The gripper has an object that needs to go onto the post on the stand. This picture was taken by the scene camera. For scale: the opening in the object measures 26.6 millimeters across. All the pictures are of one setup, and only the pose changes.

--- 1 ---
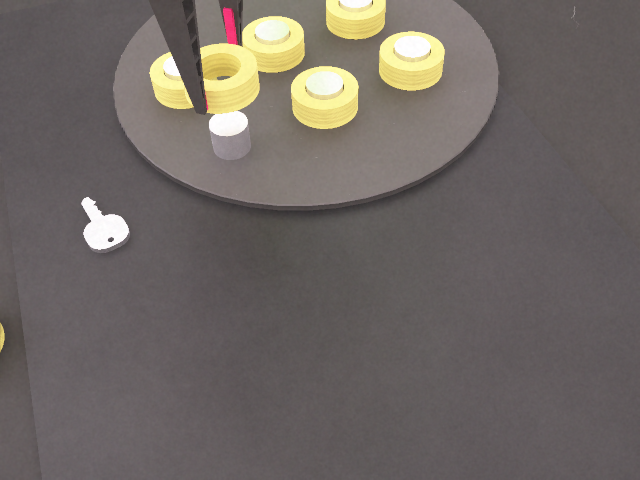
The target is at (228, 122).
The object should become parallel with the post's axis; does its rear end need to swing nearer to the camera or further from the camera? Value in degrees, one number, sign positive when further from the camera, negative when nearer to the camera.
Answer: 0

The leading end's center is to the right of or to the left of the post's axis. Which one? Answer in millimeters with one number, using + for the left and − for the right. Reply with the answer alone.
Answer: 0.0
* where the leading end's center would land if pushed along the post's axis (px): (228, 122)

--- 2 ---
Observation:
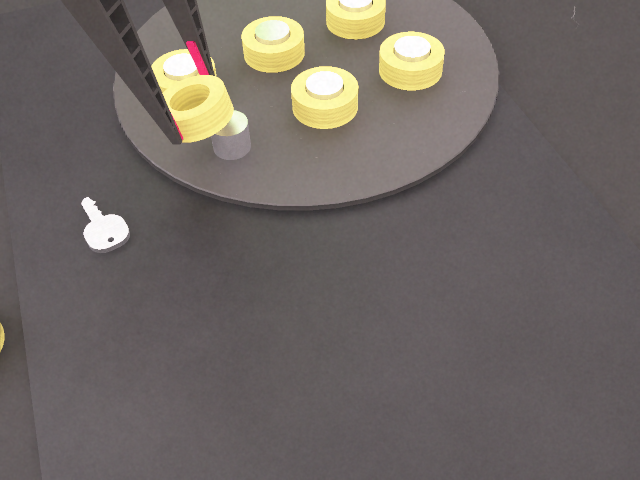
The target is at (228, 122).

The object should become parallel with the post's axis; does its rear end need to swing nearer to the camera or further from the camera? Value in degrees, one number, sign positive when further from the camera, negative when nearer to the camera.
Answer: -7

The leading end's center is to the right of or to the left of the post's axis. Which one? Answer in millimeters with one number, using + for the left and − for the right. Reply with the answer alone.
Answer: 17.4
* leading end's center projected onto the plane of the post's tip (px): (201, 125)

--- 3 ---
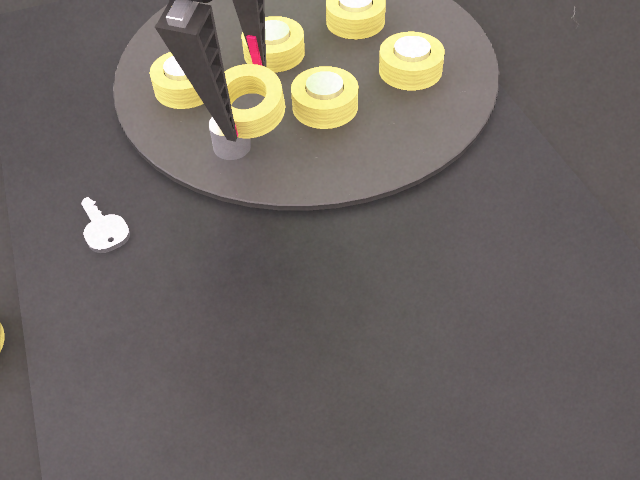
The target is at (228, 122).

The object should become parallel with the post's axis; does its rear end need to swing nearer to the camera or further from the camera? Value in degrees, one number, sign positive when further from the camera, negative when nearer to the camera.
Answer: 11

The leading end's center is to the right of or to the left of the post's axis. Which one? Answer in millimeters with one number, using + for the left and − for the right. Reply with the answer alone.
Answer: -15.2
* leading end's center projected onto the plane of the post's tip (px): (250, 115)

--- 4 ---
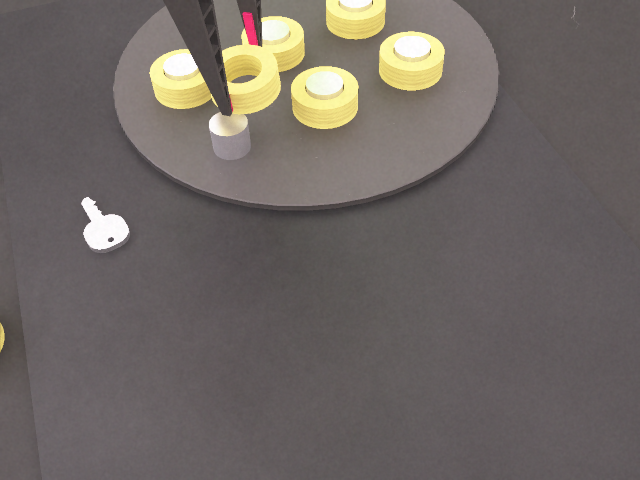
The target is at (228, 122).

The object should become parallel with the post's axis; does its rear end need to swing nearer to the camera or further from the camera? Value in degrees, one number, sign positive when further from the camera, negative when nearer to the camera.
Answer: 4

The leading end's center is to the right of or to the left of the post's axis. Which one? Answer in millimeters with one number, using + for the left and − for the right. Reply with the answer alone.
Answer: -14.5
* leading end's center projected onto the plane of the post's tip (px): (247, 102)

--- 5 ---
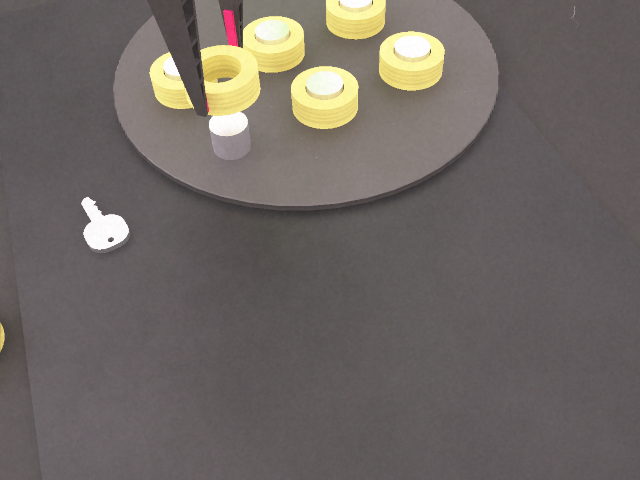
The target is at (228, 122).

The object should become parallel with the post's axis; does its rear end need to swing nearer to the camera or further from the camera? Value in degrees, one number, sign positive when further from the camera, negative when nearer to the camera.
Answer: 0

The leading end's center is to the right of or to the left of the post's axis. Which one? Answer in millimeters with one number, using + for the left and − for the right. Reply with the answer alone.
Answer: -0.3
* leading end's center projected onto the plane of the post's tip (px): (228, 122)

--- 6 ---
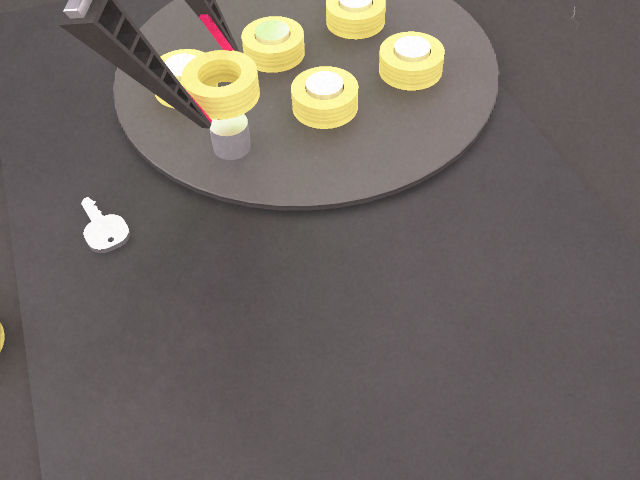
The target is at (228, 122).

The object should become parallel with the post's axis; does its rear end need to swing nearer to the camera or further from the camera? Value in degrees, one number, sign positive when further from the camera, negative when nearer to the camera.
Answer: 0

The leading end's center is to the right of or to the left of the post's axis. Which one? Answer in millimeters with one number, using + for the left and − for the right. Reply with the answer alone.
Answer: 0.3
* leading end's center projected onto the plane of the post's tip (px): (227, 122)

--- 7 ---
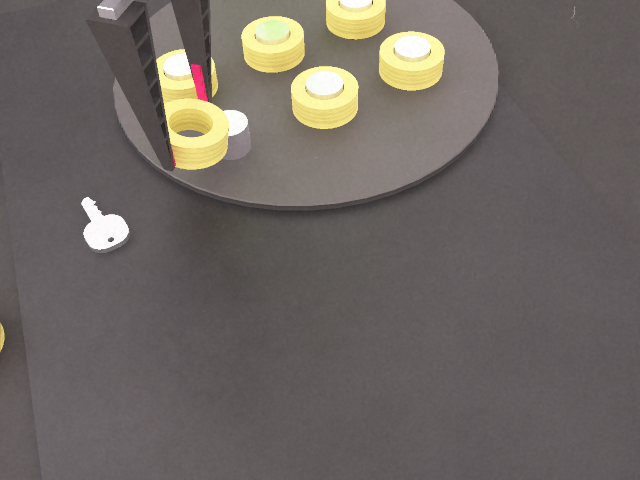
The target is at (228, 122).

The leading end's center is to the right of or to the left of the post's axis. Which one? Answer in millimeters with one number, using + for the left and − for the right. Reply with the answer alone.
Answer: 25.8
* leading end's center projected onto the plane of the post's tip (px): (191, 149)

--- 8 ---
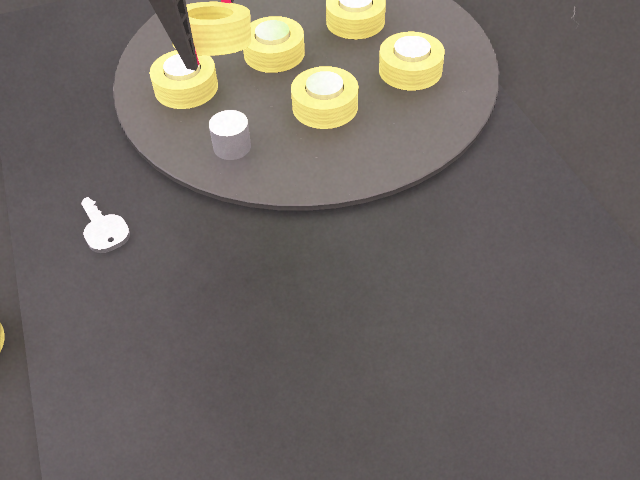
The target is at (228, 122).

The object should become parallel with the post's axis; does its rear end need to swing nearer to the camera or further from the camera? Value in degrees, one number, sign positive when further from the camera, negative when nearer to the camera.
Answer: -17

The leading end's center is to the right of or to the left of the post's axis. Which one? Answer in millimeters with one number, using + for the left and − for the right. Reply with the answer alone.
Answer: 1.5
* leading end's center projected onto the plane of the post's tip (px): (225, 120)
